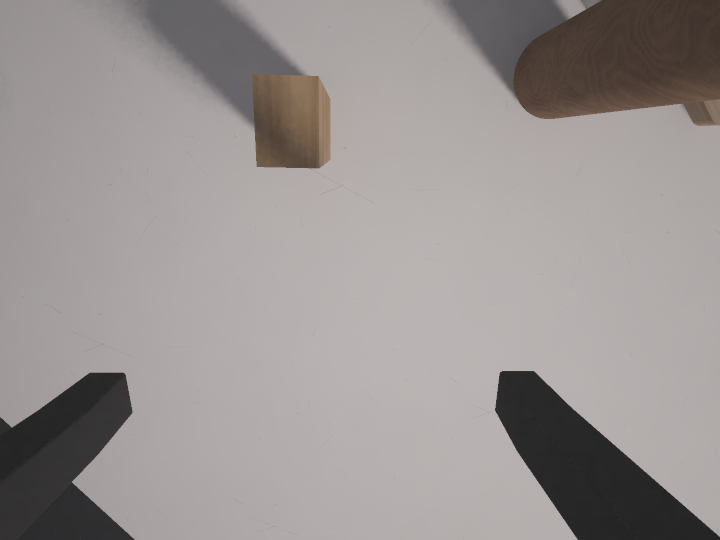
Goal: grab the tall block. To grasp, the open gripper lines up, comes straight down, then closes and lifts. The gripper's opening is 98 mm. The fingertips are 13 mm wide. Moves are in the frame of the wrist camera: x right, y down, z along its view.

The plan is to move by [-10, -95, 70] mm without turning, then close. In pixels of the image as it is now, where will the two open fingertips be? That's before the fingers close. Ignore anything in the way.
[196, 127] and [420, 128]

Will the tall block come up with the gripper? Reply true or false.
true
